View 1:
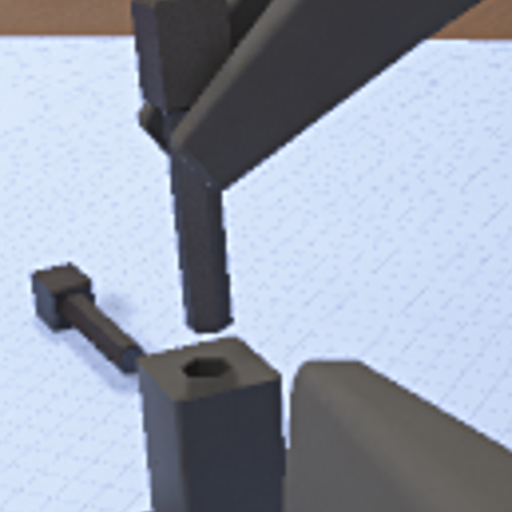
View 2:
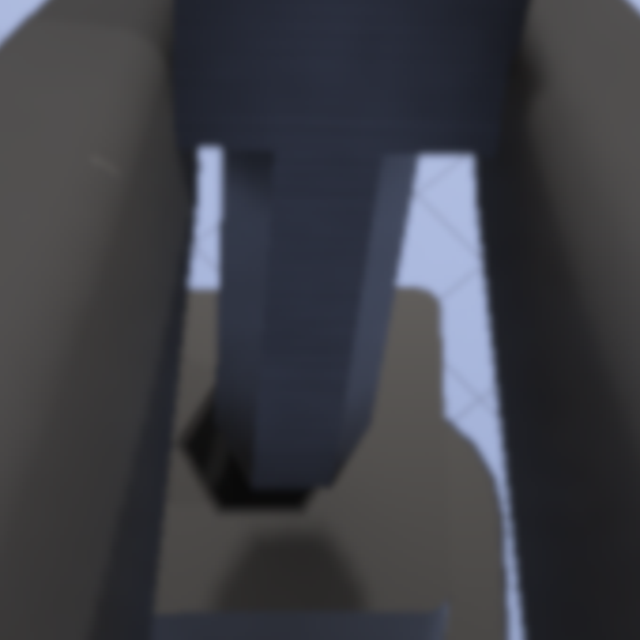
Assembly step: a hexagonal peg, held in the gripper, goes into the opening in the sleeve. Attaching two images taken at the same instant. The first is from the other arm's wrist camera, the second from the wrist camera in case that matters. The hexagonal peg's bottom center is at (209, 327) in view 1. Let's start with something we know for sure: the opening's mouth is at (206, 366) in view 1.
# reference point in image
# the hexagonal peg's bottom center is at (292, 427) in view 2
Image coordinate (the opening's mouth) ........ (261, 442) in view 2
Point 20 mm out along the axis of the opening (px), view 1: (200, 279)
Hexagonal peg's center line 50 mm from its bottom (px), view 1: (186, 91)
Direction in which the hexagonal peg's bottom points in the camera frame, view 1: [0.14, 0.90, 0.40]
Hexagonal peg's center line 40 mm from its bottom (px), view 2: (324, 114)
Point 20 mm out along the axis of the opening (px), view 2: (252, 316)
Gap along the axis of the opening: 7.8 mm
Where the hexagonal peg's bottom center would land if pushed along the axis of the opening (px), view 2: (294, 472)
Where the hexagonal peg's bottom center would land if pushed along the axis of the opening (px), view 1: (212, 360)
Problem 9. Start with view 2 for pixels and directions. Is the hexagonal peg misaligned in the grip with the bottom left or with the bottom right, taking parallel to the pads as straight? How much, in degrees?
Left, 3°
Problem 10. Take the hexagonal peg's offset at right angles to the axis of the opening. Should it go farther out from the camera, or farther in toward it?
Farther out from the camera, 2.3 mm.
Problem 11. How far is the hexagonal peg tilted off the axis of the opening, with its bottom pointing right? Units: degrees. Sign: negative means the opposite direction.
-3
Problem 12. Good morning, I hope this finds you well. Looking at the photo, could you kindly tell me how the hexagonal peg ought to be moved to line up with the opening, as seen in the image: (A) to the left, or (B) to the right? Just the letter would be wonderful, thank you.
A
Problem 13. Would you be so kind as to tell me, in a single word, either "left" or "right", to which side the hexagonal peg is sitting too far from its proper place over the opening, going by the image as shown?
right
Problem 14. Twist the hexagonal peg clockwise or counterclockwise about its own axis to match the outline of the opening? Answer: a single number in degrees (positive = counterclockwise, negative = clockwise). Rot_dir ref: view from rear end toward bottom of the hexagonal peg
0
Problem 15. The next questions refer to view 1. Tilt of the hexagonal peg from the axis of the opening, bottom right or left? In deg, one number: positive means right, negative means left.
1
